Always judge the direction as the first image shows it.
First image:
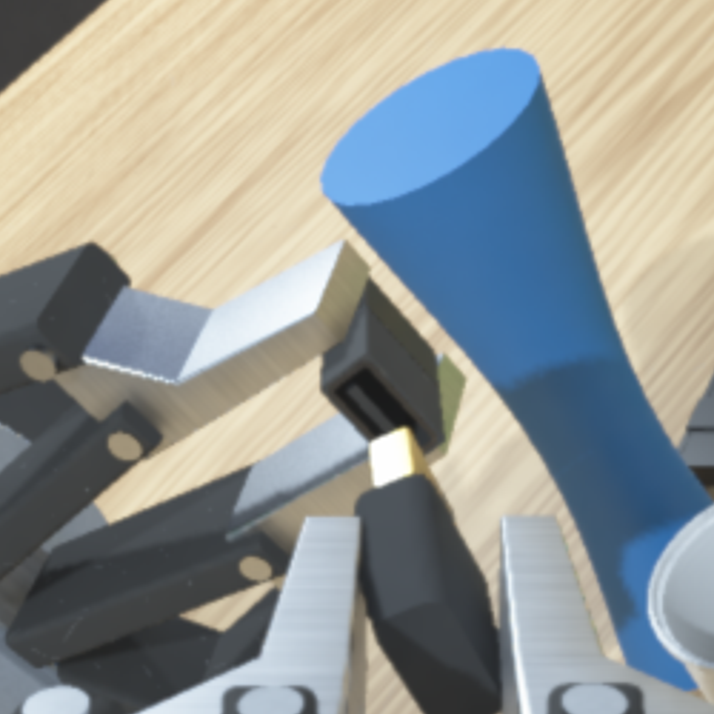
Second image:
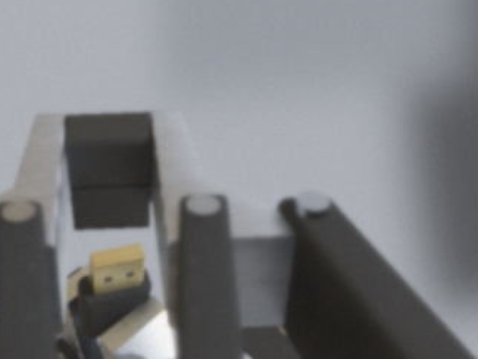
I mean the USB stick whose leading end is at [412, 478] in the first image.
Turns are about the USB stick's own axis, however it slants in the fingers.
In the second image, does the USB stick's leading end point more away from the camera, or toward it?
Toward
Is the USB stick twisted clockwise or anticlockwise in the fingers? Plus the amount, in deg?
24° anticlockwise
